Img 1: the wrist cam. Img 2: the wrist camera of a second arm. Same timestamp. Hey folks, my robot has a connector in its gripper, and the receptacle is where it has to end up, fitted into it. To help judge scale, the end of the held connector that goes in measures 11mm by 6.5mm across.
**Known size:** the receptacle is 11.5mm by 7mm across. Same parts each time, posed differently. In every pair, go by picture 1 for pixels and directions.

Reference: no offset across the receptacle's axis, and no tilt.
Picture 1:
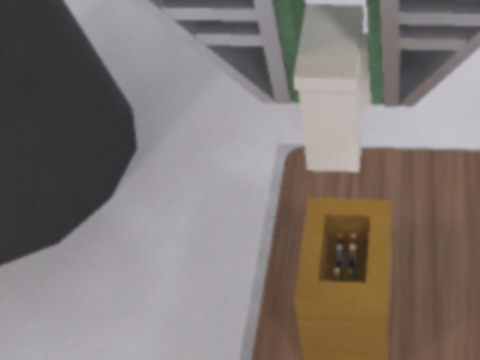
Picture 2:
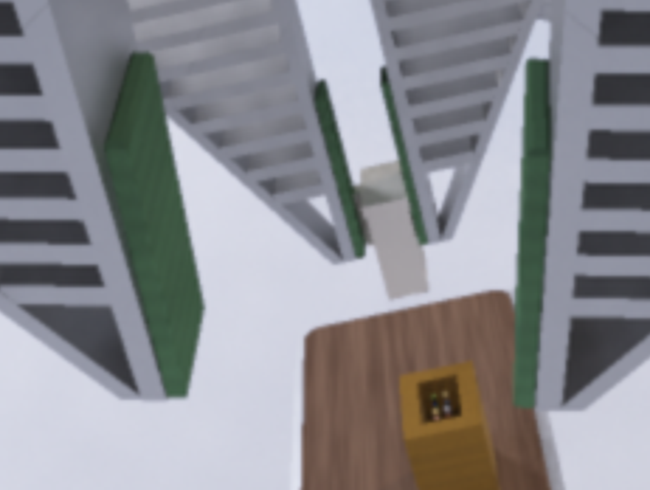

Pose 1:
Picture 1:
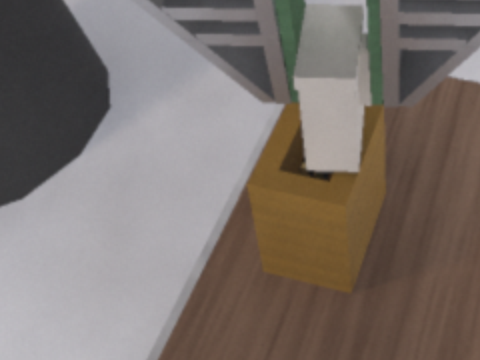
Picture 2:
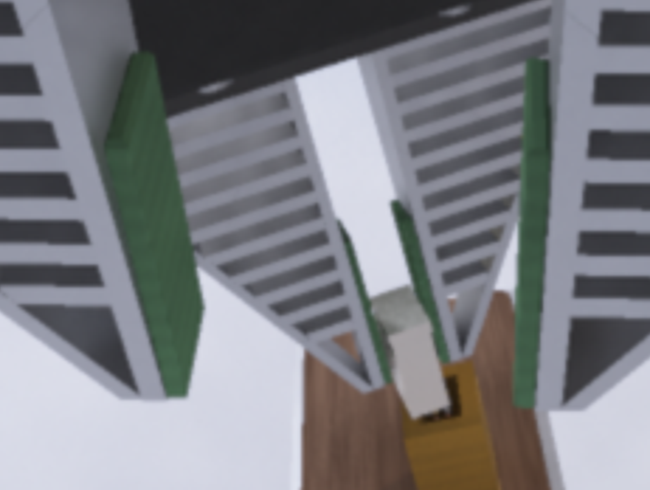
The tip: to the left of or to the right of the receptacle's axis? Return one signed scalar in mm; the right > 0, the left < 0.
2
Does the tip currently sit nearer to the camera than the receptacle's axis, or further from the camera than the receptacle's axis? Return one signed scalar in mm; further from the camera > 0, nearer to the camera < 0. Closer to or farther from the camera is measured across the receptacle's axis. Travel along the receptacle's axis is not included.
-1
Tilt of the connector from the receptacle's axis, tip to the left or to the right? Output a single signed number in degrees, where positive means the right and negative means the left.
0
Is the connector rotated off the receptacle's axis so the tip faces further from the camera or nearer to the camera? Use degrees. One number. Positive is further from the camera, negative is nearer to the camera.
0
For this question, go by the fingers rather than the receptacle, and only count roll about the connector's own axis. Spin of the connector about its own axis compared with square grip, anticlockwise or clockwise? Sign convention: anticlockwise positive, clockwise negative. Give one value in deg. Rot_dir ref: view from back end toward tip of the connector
0
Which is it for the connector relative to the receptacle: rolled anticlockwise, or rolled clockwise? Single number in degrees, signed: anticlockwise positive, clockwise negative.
13
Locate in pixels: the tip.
(336, 138)
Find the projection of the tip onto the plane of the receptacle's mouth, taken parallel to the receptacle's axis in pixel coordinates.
(337, 146)

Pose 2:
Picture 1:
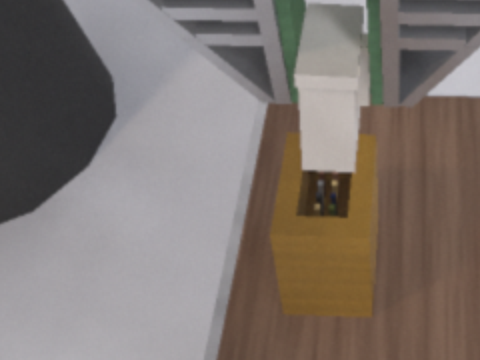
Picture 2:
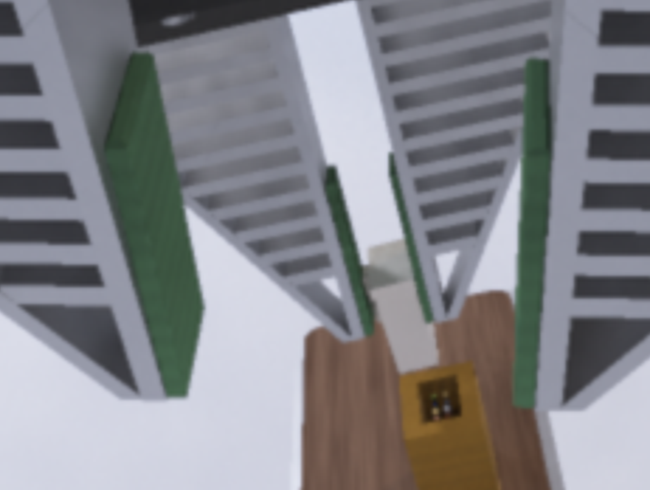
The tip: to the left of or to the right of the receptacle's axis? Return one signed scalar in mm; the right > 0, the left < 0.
1
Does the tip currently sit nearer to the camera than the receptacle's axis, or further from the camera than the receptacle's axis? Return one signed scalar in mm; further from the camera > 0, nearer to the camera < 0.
-1
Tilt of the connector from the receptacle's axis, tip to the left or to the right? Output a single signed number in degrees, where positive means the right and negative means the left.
-2
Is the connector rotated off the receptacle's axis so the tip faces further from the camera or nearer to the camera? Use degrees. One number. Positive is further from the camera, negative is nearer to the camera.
-1
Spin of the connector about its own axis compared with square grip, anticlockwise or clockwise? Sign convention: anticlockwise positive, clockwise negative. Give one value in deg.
0
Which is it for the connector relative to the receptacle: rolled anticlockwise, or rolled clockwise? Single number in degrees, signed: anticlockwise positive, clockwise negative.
0
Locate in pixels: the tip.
(332, 139)
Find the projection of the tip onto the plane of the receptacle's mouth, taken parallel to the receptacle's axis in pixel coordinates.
(336, 187)

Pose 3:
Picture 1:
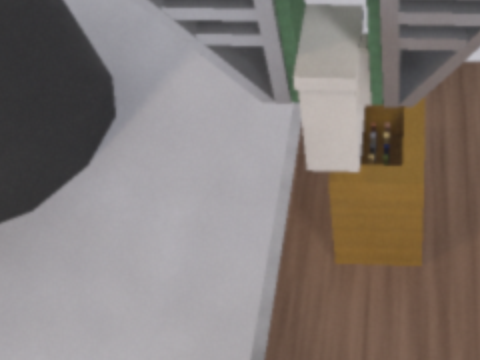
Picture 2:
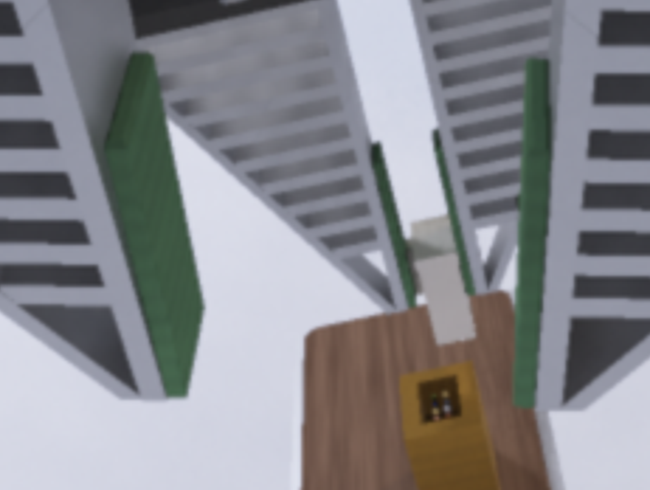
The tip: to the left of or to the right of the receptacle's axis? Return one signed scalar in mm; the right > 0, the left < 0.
-6
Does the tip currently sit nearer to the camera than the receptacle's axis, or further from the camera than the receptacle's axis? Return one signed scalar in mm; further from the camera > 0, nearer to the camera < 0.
-8
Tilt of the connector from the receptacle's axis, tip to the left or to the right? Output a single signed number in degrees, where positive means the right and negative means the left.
0
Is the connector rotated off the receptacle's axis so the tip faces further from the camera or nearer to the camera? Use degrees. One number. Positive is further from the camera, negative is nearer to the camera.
0
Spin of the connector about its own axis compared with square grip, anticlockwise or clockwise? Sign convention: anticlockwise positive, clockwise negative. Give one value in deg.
0
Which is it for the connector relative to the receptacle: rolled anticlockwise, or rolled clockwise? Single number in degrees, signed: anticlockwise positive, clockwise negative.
0
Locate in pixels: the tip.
(337, 138)
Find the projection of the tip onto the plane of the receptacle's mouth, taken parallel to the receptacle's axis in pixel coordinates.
(340, 179)

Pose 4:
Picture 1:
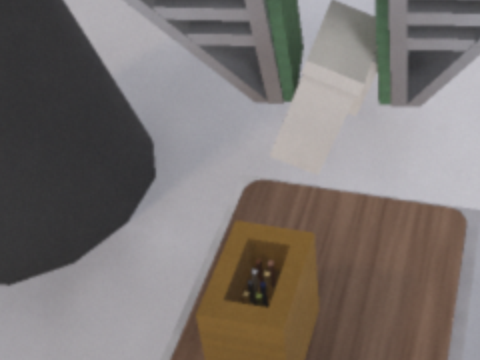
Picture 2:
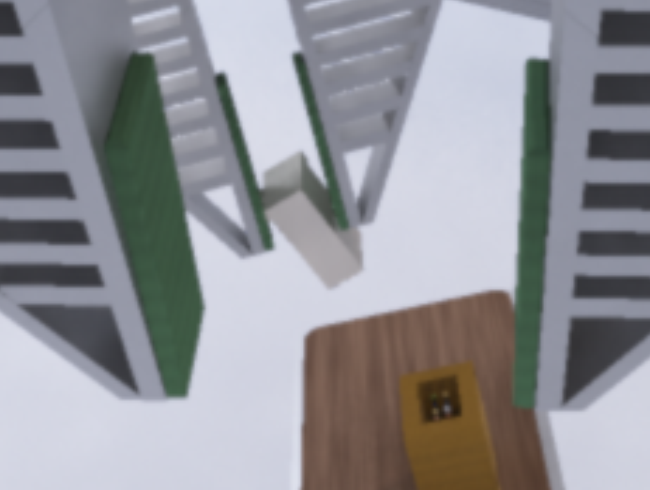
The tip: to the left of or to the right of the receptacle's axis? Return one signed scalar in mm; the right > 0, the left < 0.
8
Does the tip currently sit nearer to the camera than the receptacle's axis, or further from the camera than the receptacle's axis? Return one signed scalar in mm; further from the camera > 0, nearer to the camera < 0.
-3
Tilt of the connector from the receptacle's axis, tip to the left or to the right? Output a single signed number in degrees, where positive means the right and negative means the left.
-19
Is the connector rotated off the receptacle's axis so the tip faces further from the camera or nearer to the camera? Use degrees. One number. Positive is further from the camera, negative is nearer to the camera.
6
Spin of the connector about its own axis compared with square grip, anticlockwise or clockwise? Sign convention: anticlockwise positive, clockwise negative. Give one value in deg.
-8
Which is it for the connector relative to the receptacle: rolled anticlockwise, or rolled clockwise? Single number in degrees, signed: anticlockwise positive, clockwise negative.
0
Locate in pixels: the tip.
(304, 137)
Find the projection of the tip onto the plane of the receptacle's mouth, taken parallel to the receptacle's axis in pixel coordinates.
(314, 281)
